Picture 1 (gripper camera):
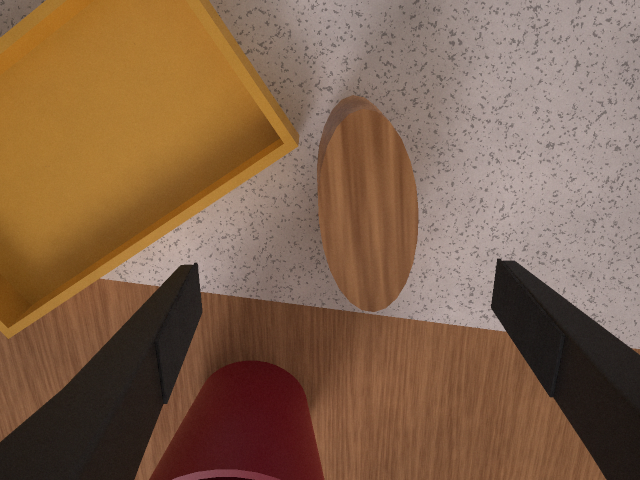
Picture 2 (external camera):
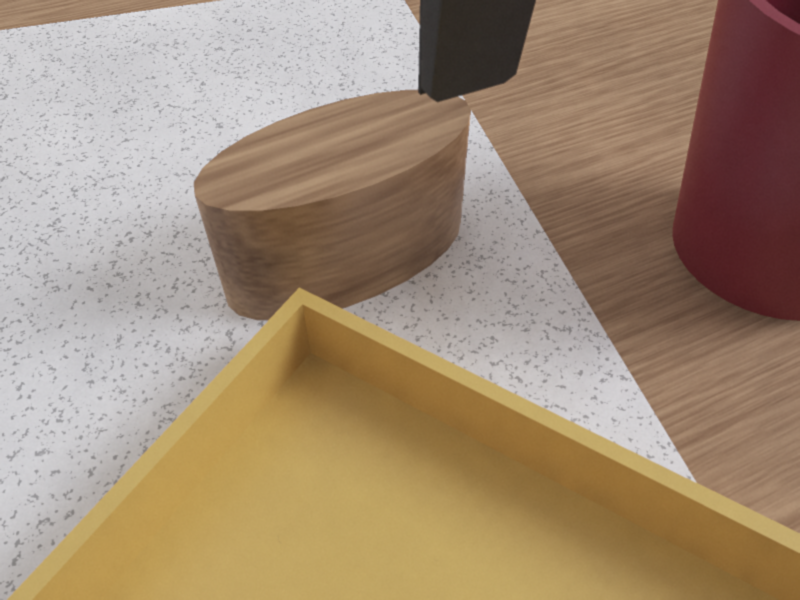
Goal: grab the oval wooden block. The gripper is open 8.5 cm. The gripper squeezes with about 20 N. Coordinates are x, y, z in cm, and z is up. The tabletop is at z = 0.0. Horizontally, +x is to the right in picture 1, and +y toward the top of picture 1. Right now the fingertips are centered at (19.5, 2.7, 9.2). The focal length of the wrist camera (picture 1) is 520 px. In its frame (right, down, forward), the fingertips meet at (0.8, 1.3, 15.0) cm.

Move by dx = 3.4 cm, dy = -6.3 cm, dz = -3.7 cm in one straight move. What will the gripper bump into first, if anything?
Nothing

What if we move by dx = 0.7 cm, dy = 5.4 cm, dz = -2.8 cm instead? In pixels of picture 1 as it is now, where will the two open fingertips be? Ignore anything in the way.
(226, 82) and (507, 79)

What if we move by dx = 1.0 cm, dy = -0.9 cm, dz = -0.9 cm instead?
(239, 298) and (511, 294)

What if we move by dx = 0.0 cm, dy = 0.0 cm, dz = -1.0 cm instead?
(206, 272) and (483, 268)

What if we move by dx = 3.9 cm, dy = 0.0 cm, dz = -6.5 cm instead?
(329, 214) and (537, 211)

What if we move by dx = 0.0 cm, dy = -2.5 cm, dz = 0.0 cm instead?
(207, 359) and (483, 354)

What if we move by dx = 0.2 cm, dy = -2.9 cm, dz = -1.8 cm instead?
(222, 340) and (470, 336)

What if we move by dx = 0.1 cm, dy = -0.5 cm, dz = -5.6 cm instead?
(231, 233) and (447, 231)
